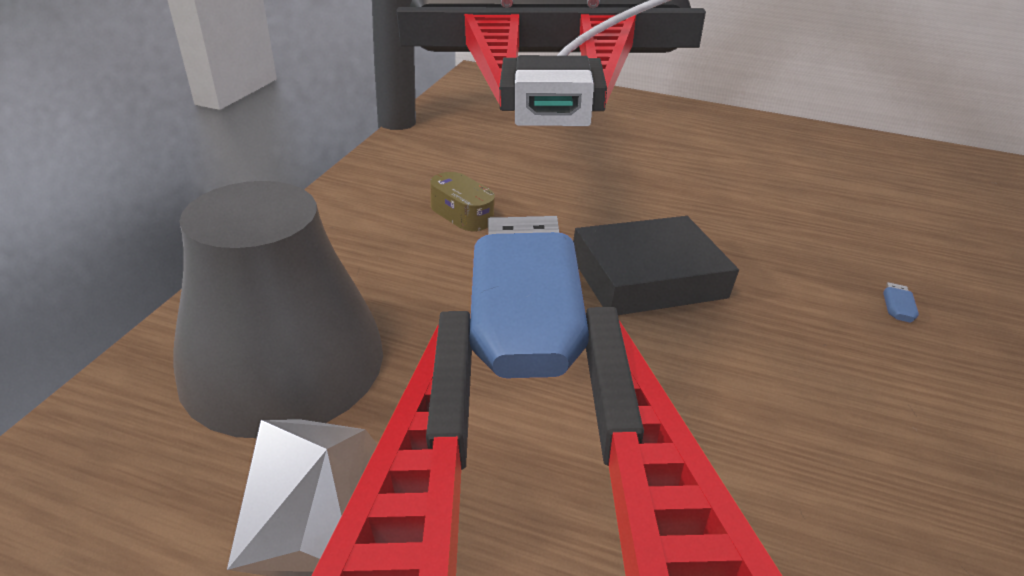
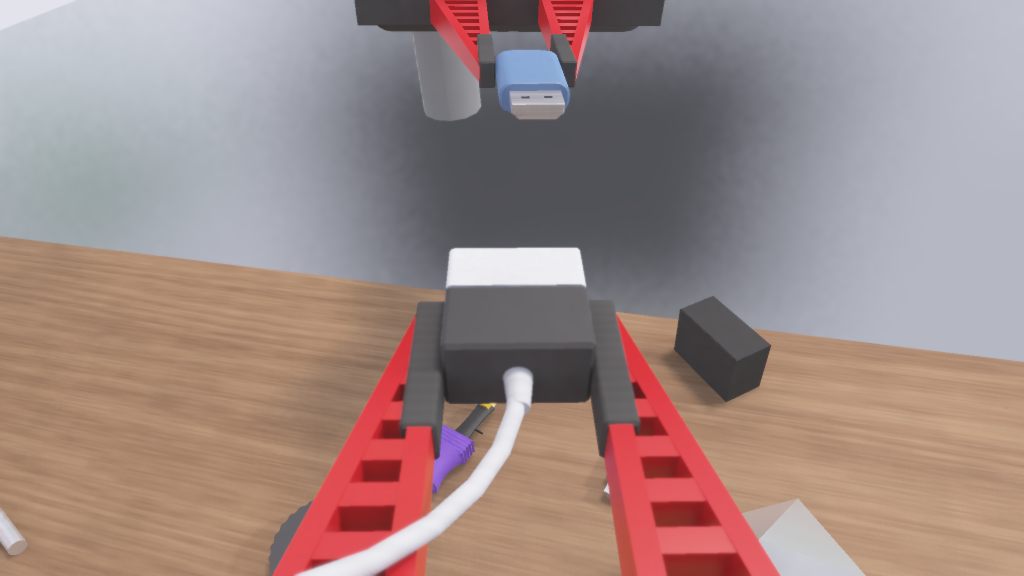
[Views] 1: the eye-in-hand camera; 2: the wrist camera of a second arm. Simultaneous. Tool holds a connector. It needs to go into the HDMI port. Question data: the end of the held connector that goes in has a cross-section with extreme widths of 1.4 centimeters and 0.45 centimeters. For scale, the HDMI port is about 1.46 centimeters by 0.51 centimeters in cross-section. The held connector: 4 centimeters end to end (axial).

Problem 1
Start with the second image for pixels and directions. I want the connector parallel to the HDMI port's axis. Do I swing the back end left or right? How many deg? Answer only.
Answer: 3 degrees right

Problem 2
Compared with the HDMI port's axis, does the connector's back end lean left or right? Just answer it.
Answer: left

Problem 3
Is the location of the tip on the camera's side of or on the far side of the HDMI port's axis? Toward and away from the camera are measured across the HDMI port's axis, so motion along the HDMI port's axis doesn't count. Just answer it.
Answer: camera's side

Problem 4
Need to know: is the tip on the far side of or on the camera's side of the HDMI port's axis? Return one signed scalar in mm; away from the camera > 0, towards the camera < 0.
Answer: -1.0
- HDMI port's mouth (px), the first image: [553, 104]
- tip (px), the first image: [522, 225]
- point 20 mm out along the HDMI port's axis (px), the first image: [554, 133]
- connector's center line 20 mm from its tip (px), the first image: [526, 285]
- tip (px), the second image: [538, 111]
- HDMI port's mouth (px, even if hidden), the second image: [514, 278]
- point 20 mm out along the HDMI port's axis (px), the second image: [512, 217]
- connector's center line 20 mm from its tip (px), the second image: [531, 83]
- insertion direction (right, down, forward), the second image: [0.02, 0.63, -0.77]
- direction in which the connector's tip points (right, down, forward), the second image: [0.07, 0.63, -0.77]
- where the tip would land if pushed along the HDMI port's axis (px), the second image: [557, 270]
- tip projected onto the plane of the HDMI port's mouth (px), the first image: [527, 98]
